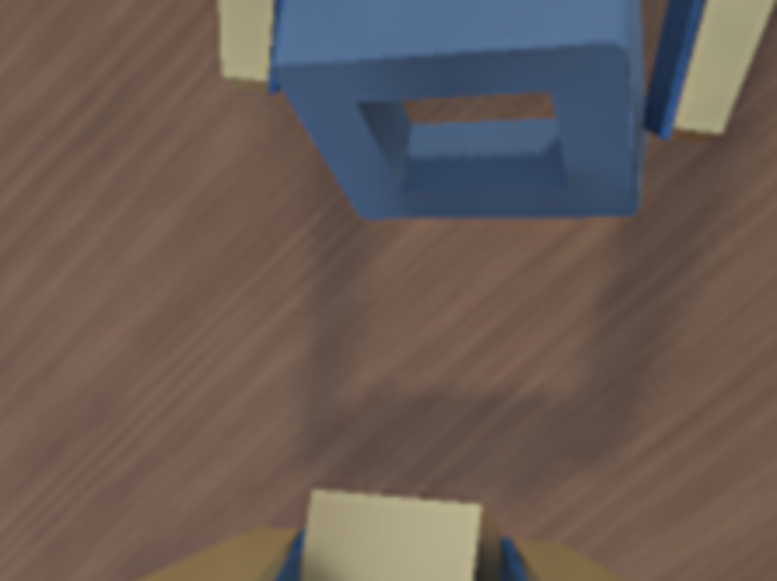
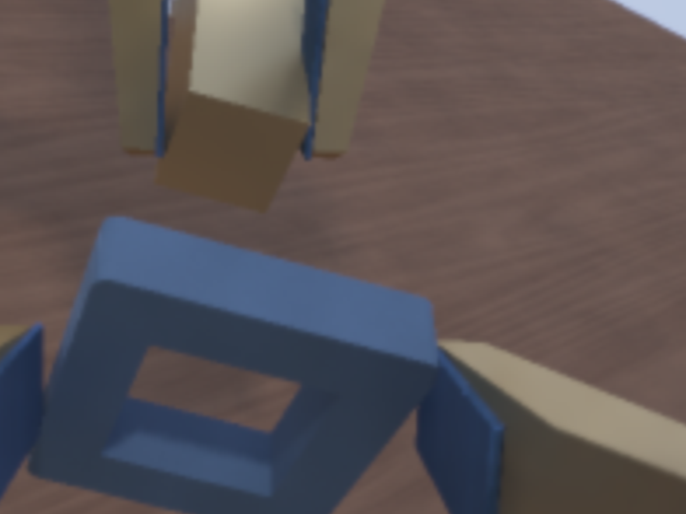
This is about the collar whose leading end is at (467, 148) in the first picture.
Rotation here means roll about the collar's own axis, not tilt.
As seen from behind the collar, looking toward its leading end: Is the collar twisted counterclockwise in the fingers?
No

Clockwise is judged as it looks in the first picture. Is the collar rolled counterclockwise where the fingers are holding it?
Yes

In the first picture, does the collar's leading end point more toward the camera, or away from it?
Toward
